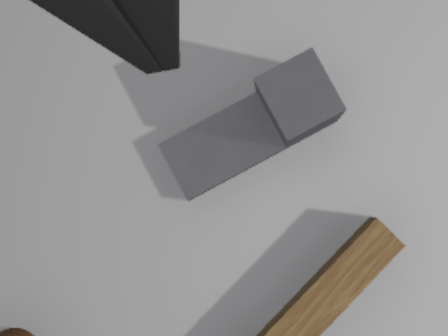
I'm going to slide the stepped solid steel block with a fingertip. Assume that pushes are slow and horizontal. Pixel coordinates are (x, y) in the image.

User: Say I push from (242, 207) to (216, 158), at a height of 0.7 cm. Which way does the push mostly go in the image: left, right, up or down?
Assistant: up

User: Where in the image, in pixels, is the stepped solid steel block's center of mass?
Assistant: (276, 114)

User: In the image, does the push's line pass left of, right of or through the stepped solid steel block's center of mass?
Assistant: Left of it

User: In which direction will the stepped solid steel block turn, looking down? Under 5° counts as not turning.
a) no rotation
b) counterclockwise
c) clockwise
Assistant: c
